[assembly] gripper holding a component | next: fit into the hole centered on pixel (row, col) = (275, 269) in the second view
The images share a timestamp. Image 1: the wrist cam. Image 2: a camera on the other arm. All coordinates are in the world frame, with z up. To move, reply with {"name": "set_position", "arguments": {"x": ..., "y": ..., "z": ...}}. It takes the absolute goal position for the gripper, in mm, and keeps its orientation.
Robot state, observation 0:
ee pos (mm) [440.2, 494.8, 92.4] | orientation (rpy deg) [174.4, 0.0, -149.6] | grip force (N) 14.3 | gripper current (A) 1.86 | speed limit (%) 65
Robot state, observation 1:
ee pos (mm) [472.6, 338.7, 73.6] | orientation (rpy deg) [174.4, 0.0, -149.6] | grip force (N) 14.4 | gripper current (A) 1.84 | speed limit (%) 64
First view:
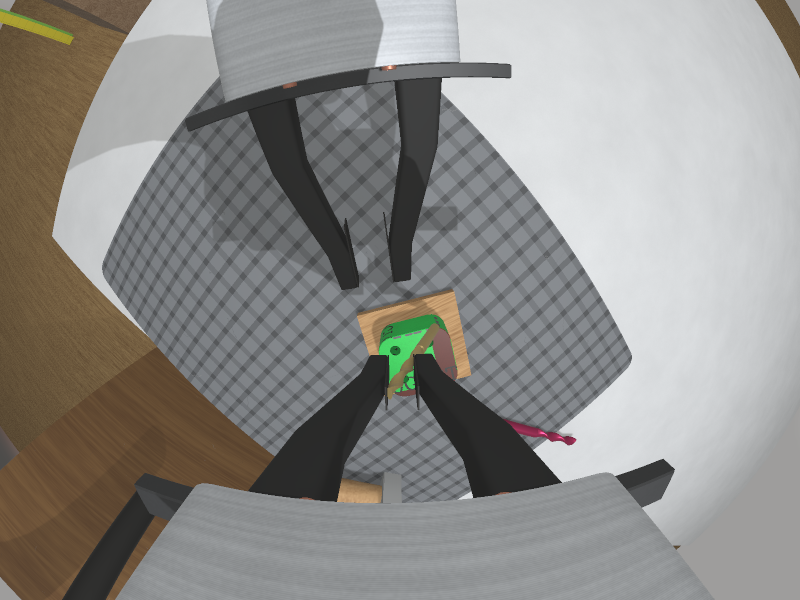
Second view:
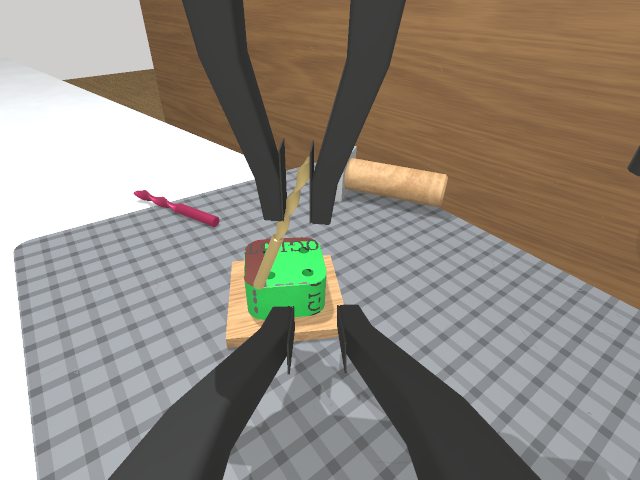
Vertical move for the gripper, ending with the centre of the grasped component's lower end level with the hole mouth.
{"name": "set_position", "arguments": {"x": 472.6, "y": 338.7, "z": 72.7}}
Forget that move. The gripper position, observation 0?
[440.2, 494.8, 92.4]
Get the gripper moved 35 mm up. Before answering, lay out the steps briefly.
Now at [472.6, 338.7, 73.6]
Move by [0.0, 0.0, 35.0]
x: 472.6 + 0.0 = 472.6
y: 338.7 + 0.0 = 338.7
z: 73.6 + 35.0 = 108.6
Answer: {"name": "set_position", "arguments": {"x": 472.6, "y": 338.7, "z": 108.6}}
